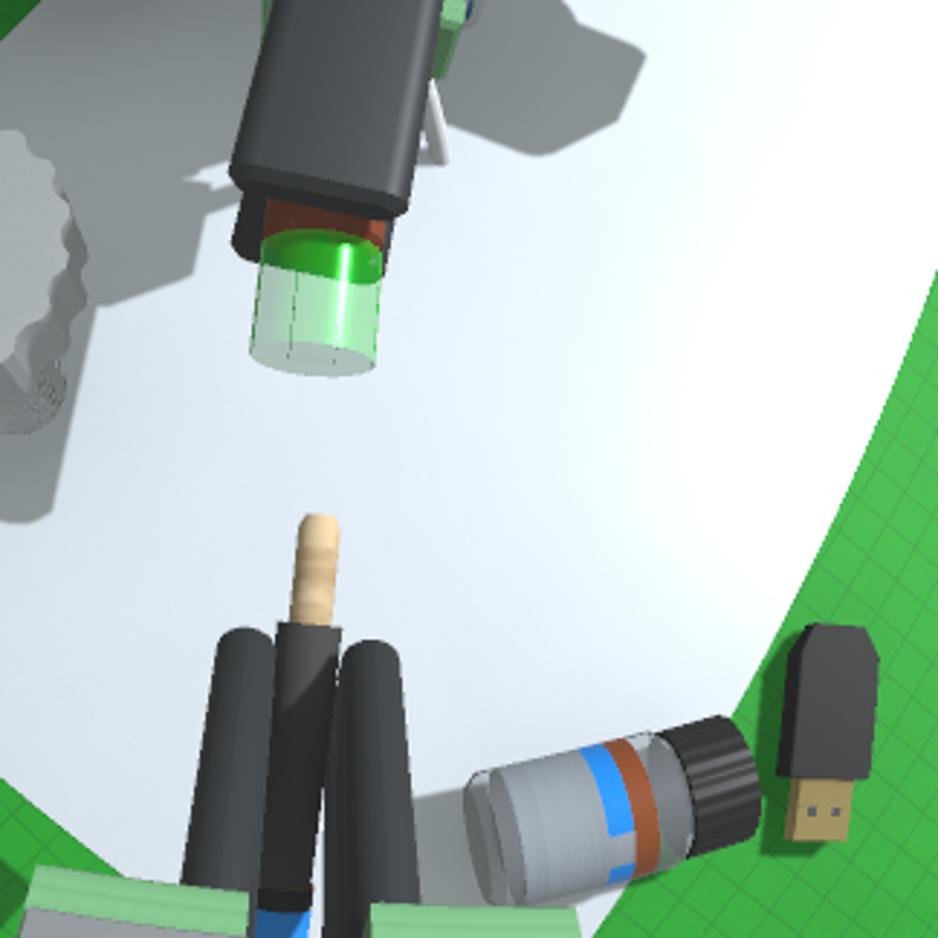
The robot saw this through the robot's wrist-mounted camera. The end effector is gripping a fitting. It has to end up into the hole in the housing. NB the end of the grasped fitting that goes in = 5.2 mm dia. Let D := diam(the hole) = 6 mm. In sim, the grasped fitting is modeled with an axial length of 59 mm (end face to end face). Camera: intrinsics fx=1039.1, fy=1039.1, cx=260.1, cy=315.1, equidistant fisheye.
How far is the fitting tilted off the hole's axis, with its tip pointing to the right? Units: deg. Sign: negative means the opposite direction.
0
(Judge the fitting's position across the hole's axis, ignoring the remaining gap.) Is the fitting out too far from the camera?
Yes
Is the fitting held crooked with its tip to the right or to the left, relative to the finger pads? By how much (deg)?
0°
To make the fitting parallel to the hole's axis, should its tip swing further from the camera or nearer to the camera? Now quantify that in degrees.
0°
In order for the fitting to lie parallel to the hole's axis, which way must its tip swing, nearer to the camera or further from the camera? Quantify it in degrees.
0°
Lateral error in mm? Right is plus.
2.9 mm
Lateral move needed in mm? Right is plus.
-2.9 mm
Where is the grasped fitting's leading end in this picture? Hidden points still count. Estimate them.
x=320, y=516
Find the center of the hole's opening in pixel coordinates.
x=311, y=360
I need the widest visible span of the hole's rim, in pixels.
47 px
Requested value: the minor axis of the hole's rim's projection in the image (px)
13 px
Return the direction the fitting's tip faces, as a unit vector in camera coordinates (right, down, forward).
[0.11, -0.95, 0.30]
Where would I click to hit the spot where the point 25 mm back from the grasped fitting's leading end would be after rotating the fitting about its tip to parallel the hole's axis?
x=299, y=718
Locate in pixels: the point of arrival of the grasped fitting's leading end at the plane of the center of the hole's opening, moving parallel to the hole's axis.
x=334, y=367
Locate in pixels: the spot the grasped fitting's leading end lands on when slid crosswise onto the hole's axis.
x=296, y=511
